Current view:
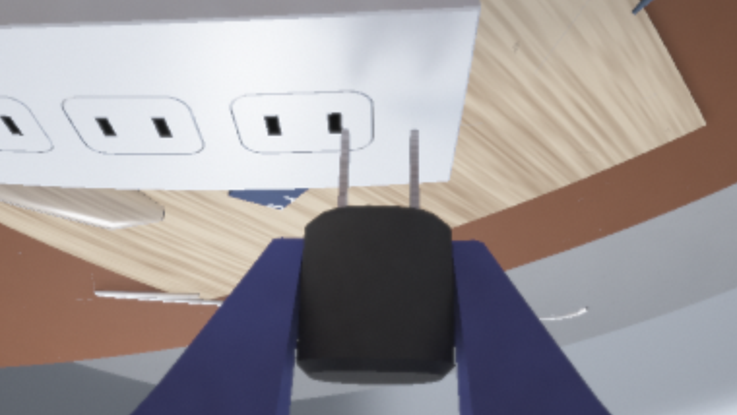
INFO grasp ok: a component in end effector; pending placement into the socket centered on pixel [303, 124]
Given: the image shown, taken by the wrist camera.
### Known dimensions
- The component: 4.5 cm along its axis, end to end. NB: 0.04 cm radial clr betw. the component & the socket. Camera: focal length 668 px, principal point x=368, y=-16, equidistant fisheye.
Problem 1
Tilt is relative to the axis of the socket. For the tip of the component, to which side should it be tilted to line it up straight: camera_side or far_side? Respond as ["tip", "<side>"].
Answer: ["tip", "far_side"]

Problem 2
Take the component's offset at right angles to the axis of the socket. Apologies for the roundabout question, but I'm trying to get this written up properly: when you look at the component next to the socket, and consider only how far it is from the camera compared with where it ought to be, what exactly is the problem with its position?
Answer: It's too close to the camera

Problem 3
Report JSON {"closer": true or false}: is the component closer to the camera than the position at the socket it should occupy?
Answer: {"closer": true}

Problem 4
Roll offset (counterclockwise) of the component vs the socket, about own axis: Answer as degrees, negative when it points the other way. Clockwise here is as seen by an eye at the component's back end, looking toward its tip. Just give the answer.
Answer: 0

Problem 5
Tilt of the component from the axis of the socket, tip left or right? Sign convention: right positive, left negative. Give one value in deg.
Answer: 4

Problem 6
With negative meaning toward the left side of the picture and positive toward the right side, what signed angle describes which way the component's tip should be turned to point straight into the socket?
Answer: -4°

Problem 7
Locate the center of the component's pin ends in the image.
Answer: x=379, y=135

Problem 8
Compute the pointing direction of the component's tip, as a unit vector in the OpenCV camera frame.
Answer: [0.02, -0.77, 0.64]

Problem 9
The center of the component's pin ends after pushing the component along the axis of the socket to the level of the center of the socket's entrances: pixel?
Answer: x=377, y=101

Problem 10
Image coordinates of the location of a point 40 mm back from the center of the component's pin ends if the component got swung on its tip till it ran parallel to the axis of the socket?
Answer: x=394, y=343
